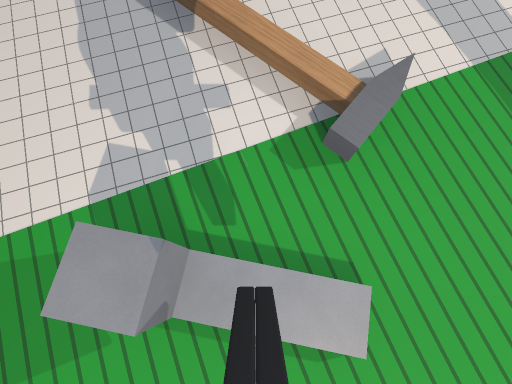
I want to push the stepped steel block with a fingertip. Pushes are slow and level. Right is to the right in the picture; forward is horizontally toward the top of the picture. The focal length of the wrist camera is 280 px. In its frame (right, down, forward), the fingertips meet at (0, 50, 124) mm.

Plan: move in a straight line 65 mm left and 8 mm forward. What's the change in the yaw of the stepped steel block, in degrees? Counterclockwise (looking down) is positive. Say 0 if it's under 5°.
0
